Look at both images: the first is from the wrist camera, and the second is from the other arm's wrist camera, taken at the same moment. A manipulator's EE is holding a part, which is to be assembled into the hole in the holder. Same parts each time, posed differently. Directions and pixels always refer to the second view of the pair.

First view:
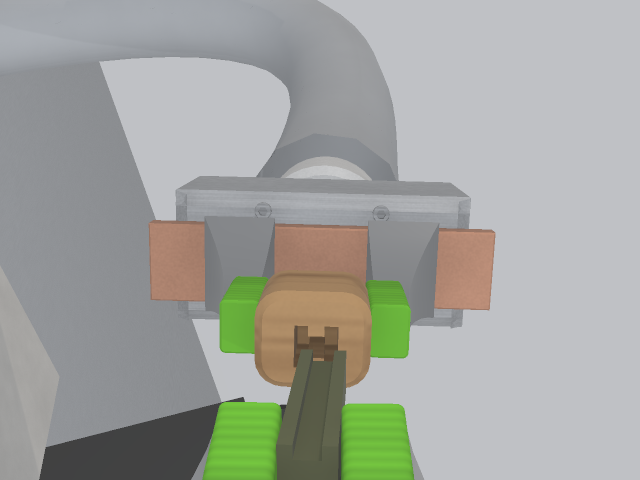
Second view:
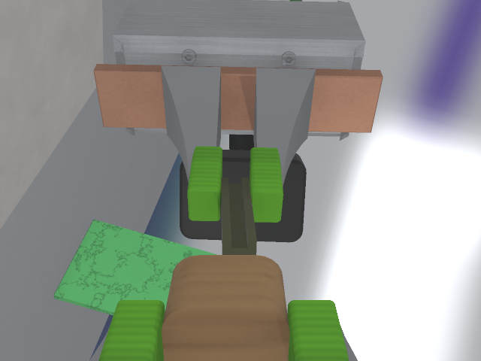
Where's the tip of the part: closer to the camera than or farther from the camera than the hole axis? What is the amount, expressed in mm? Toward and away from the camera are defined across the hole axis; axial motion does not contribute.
farther, 0.1 mm
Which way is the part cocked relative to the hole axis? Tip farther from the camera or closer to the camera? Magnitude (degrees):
0°
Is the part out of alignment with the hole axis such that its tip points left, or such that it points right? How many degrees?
right, 2°
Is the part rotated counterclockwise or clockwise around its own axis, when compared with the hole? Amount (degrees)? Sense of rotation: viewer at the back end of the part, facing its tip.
counterclockwise, 1°

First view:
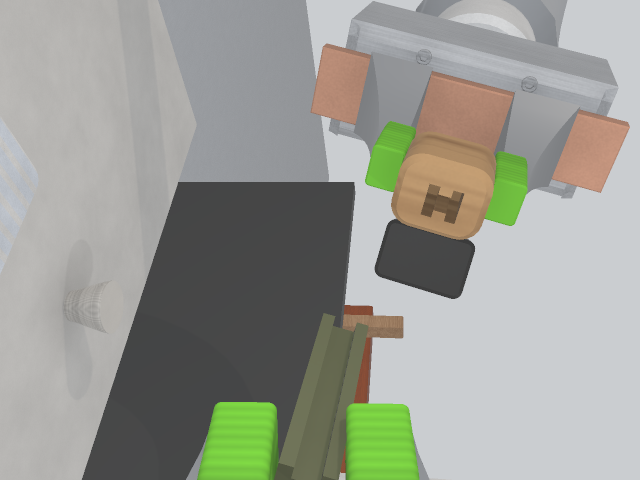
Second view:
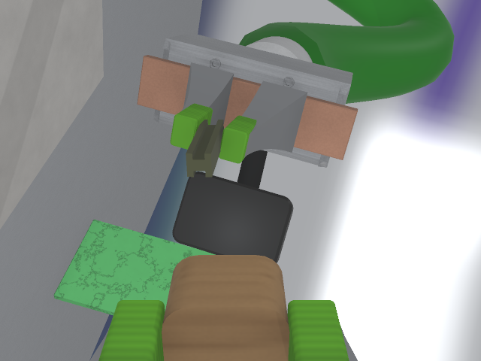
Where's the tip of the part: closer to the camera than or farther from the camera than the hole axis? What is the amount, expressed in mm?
closer, 0.8 mm
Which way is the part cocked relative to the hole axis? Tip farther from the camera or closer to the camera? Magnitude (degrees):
0°
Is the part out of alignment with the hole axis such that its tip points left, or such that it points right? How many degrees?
left, 5°
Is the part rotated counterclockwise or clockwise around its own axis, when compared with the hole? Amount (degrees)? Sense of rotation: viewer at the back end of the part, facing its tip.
clockwise, 1°

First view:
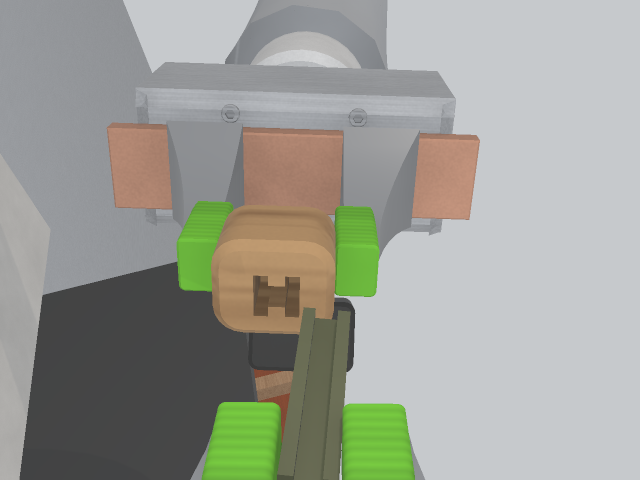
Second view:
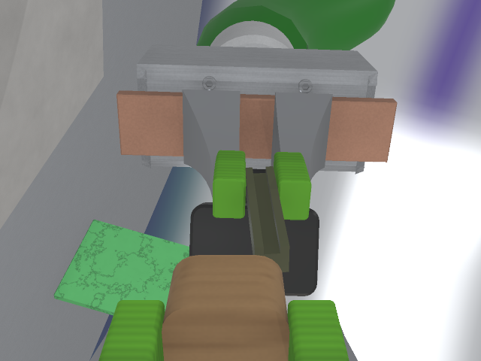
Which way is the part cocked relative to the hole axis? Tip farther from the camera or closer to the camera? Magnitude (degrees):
farther, 8°
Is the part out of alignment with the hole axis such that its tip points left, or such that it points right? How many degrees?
right, 3°
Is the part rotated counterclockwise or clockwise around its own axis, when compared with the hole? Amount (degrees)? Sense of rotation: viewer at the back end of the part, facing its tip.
clockwise, 2°

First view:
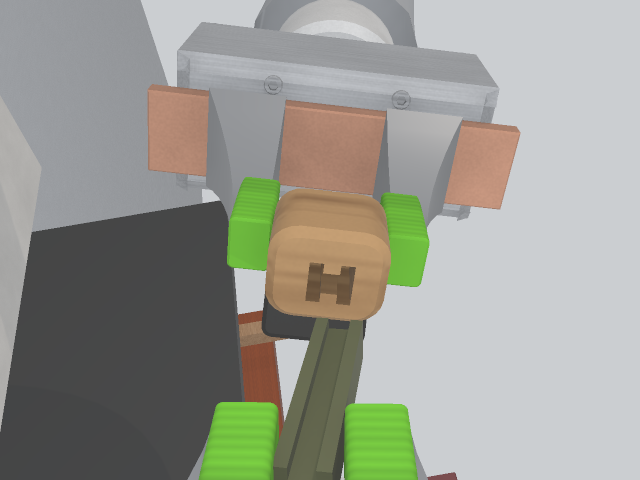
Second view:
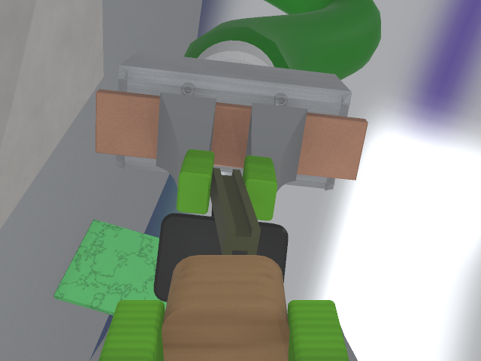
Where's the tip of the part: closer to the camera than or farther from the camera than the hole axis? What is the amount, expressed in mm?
closer, 2.7 mm
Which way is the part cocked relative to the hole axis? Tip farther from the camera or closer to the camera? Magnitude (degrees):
0°
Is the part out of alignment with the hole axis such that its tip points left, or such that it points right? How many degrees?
right, 8°
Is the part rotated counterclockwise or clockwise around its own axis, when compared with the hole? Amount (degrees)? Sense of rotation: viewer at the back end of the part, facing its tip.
counterclockwise, 8°

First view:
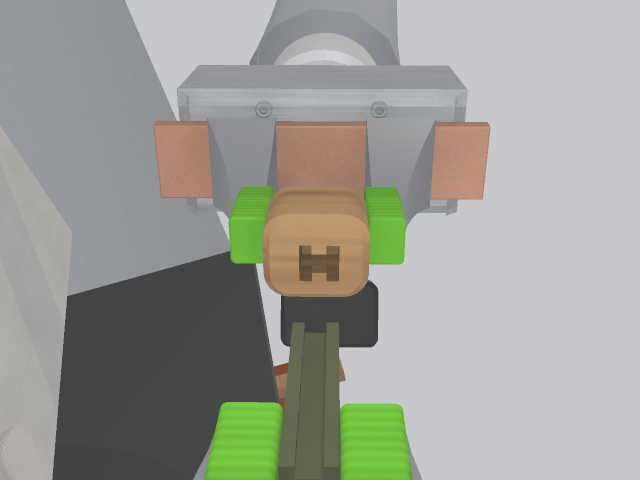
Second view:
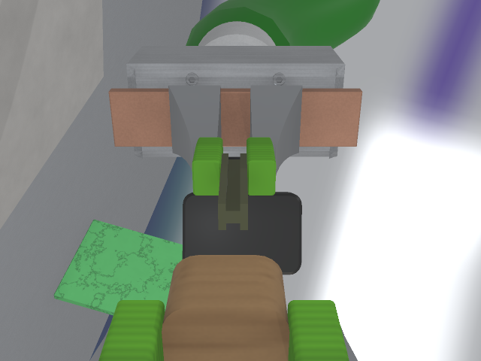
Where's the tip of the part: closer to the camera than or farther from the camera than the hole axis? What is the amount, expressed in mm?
0.0 mm
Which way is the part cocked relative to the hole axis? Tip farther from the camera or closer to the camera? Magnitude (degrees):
0°
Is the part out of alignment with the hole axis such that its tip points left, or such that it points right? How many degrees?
0°
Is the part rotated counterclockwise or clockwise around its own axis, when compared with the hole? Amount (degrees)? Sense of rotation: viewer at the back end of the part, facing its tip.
0°

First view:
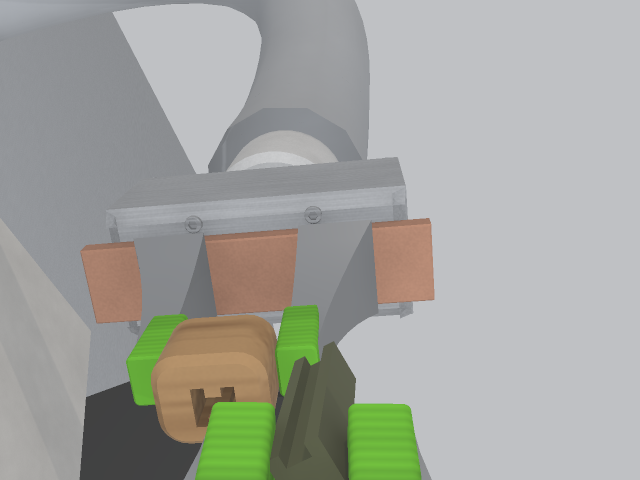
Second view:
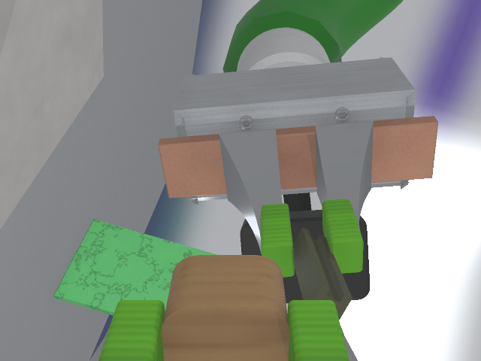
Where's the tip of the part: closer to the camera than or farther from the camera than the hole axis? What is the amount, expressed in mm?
farther, 13.0 mm
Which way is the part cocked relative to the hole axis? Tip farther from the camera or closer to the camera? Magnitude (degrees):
closer, 7°
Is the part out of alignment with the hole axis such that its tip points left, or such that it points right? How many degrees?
right, 2°
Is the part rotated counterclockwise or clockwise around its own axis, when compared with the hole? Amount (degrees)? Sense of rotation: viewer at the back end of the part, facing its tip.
counterclockwise, 25°
